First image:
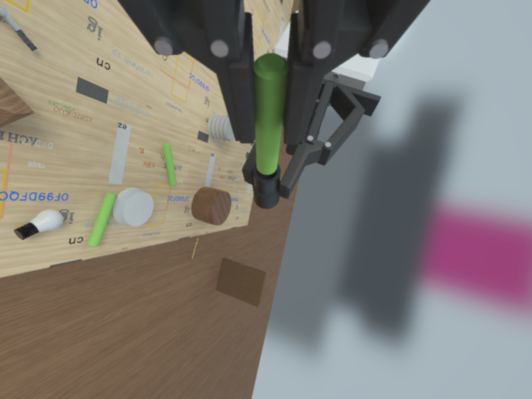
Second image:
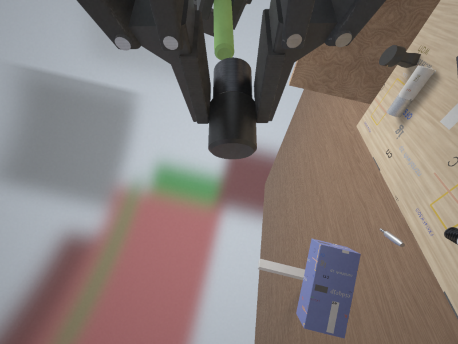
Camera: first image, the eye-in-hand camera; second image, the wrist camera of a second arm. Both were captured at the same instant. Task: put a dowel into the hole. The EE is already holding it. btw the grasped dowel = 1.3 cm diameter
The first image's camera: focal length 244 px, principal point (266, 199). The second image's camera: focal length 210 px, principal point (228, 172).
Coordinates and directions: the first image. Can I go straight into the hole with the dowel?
No. Tilt the dowel's rear end 4° further from the camera, pivoting on its tip. Move the dowel 13 mm further from the camera. Then push it straight in.
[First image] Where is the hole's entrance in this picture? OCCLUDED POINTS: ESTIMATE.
(266, 170)
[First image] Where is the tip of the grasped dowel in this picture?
(266, 166)
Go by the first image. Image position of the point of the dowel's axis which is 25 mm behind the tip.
(267, 144)
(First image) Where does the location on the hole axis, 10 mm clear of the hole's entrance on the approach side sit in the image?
(266, 163)
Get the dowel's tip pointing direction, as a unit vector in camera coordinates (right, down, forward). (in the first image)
[-0.02, 0.37, 0.93]
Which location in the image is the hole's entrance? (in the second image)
(232, 72)
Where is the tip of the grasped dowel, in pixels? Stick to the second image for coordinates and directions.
(224, 54)
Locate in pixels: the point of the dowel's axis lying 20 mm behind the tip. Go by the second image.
(223, 31)
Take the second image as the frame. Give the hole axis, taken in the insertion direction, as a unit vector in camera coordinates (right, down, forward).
[-0.01, 0.96, -0.29]
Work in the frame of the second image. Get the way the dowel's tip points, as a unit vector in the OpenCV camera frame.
[0.04, 0.94, -0.33]
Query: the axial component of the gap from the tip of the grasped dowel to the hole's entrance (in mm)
25 mm
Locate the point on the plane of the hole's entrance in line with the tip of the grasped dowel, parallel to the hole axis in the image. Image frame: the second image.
(223, 87)
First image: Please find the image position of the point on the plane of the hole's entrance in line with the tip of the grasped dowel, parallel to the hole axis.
(266, 185)
